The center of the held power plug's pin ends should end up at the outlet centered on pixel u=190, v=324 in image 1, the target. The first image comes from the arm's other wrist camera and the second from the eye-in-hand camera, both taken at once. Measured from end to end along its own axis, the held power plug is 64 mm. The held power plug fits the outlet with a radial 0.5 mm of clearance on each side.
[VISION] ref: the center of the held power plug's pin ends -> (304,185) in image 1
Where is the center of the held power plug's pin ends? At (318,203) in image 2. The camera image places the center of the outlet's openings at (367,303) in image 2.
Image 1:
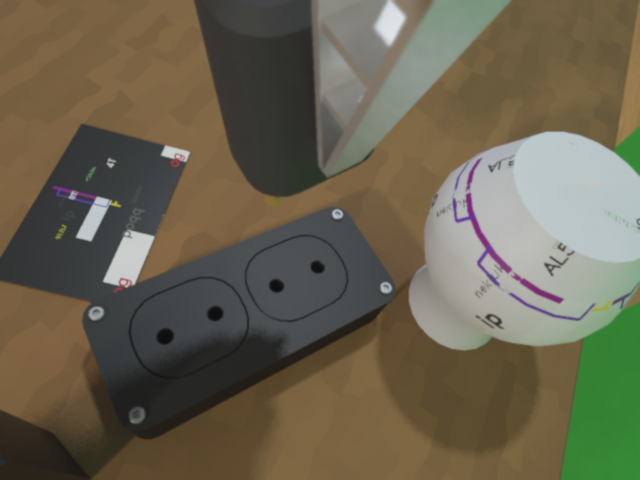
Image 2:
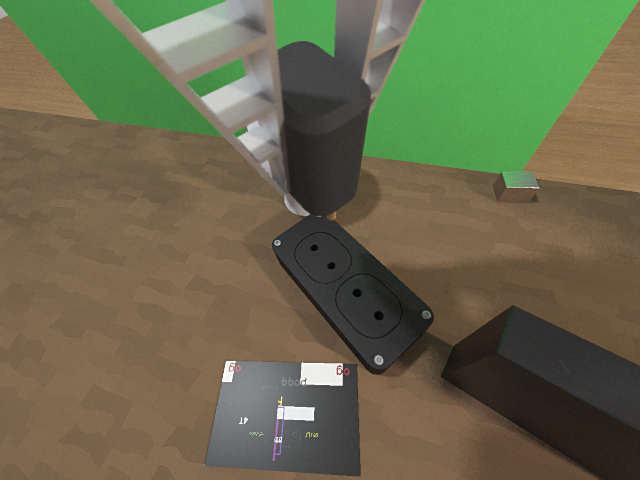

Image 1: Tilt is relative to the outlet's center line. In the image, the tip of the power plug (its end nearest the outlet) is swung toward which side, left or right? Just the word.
right
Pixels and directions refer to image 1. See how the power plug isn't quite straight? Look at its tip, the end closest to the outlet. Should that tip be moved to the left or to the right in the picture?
Left
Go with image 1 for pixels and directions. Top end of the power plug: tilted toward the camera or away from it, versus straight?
Toward
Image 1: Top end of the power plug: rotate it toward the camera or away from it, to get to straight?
Away
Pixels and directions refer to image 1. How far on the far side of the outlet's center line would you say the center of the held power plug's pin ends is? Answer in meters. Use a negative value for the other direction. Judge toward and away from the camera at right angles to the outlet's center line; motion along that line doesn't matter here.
0.0198
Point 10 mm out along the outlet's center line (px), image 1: (189,315)
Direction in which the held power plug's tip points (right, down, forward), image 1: [-0.02, 0.46, 0.89]
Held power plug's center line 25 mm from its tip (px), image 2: (315,170)
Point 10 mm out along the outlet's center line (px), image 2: (368,298)
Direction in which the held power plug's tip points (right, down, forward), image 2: [0.04, 0.39, 0.92]
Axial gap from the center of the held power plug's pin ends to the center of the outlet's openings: 0.0650 m
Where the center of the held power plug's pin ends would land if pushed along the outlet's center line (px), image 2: (329,265)
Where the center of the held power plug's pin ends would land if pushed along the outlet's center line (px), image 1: (276,282)
